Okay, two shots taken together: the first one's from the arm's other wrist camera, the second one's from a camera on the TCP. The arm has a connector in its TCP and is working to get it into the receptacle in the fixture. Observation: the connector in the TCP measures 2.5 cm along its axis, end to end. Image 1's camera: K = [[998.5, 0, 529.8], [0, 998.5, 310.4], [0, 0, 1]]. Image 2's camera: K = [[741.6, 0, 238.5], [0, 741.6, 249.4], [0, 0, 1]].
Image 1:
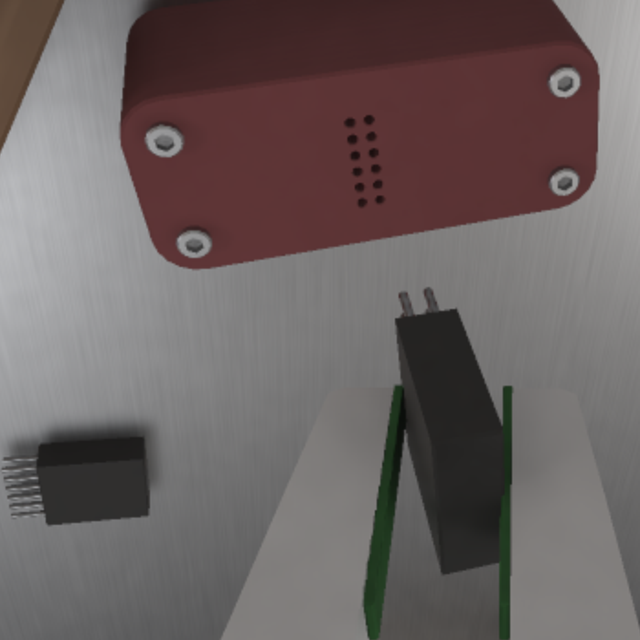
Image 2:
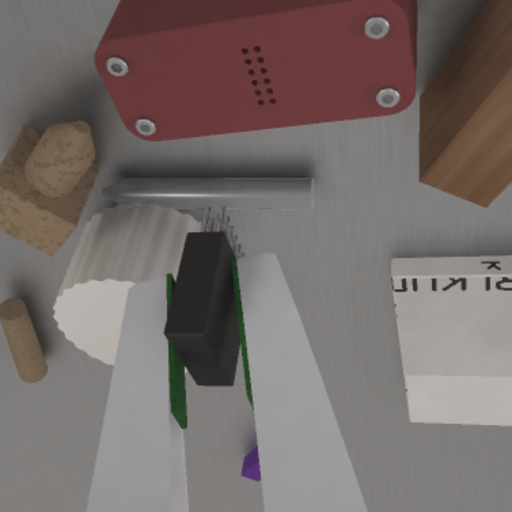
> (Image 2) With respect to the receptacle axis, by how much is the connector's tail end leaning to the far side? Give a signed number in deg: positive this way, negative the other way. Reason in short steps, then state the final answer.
If it were straight, the connector would be seen about 50° from end-on
It's seen about 54° from end-on
Its tail end leans 54 - 50 = 4° to the far side, so its leading end points to the near side
Final answer: +4
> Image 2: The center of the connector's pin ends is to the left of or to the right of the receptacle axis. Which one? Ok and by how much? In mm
0.6 mm right
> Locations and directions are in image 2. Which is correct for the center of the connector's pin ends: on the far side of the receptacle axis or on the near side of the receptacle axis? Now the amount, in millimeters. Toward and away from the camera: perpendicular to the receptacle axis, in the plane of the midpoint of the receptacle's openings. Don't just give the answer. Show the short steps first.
Image 2: leading end at [225, 231], receptacle at [259, 77]
Image 1: leading end at [419, 343], receptacle at [365, 162]
Let g be the gap along the axis, d the offset away from image 2's camera, and s the offset to the right in image 2
s ≈ 0.6 mm
In image 2 it looks 25.9 mm out along the axis: 0.61 g + 0.79 d = 25.9
In image 1 it looks 19.6 mm out along the axis: 0.52 g - 0.72 d - 0.46 s = 19.6
Solving: g = 40.4 mm, d = 1.6 mm
Final answer: 1.6 mm to the far side
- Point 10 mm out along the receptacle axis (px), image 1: [376, 201]
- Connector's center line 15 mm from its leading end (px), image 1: [449, 435]
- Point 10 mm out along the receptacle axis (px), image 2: [251, 108]
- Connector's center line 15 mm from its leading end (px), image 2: [210, 307]
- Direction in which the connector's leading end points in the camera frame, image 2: [0.15, -0.81, 0.57]
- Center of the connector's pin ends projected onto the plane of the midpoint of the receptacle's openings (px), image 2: [260, 83]
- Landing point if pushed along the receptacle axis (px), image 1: [365, 152]
